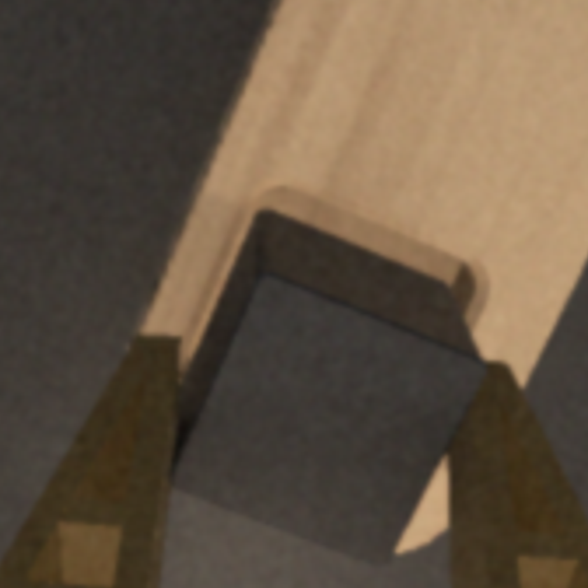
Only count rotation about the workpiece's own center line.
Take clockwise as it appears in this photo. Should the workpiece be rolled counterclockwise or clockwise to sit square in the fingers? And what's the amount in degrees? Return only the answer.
counterclockwise, 19°
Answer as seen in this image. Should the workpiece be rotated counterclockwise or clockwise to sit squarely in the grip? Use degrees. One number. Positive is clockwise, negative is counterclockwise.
-19
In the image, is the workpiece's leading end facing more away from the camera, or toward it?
away
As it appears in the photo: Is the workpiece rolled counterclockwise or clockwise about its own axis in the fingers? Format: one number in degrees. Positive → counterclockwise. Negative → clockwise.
-19
